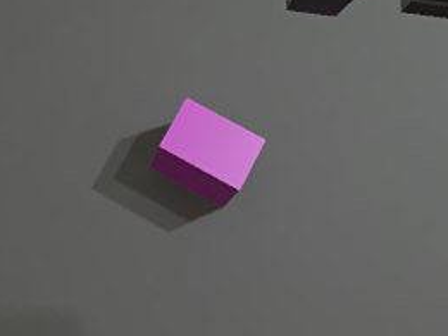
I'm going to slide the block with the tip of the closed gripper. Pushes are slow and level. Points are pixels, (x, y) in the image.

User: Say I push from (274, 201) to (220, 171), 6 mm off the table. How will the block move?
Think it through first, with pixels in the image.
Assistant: In the image, it goes mostly left.
The center of mass is at (205, 153). Projected to the push's height, it's at (200, 161).
The push's line passes through the center of mass.
Pushing left, through the center of mass, slides it with almost no turn.
Answer: It slides along with almost no turn.
